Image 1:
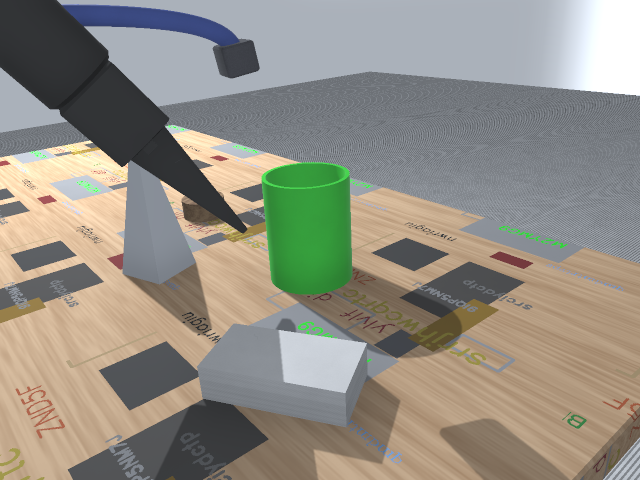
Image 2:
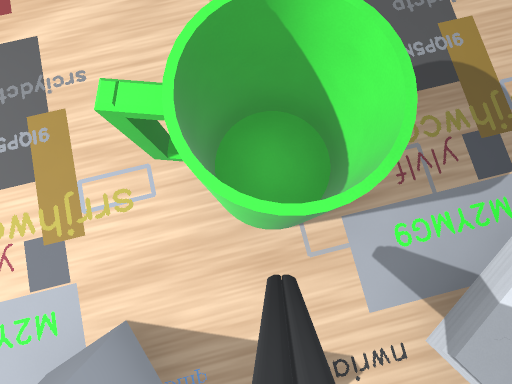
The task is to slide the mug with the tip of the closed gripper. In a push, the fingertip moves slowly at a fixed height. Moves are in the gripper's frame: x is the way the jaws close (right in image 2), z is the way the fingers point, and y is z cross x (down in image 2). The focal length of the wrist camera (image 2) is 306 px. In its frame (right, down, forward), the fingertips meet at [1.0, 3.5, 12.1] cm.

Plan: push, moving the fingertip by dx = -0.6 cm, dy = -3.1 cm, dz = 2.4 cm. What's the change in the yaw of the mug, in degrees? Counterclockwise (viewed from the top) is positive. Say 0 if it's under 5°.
0

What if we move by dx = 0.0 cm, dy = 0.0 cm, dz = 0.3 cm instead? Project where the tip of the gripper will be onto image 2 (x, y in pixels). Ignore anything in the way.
[280, 274]

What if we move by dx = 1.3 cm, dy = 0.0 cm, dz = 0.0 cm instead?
[315, 279]

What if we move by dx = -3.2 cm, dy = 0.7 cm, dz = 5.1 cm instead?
[216, 221]

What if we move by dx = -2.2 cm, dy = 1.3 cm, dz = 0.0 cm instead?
[226, 302]

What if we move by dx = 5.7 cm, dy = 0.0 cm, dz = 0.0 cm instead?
[424, 280]

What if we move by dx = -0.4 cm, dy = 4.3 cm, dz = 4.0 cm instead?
[267, 284]
